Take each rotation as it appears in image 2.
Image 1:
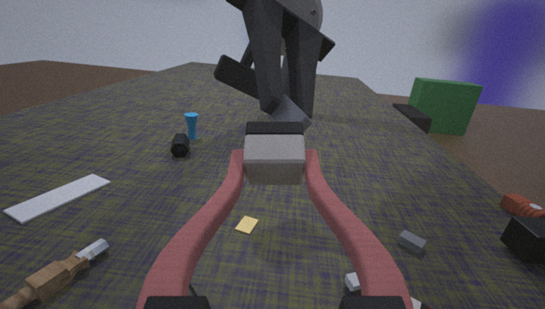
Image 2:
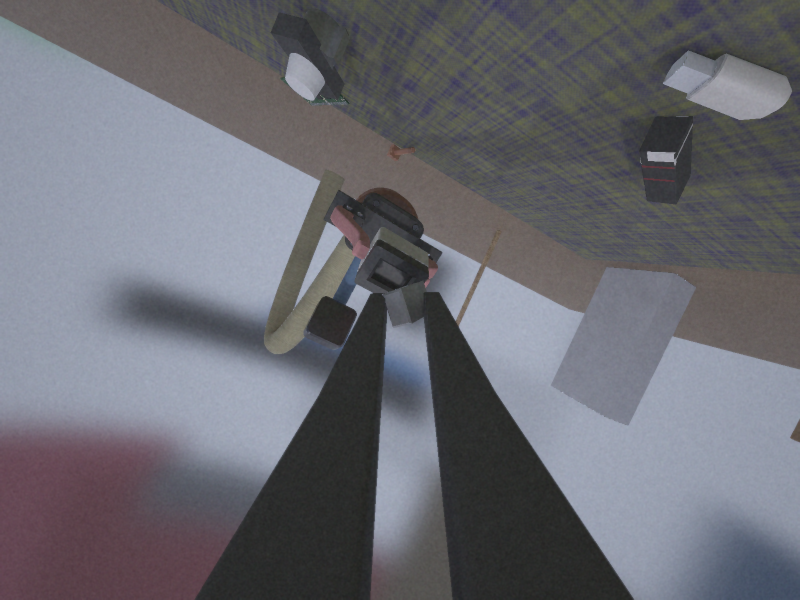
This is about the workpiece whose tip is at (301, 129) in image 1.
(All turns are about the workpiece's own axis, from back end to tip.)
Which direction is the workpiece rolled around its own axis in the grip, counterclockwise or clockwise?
counterclockwise

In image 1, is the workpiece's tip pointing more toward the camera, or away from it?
toward
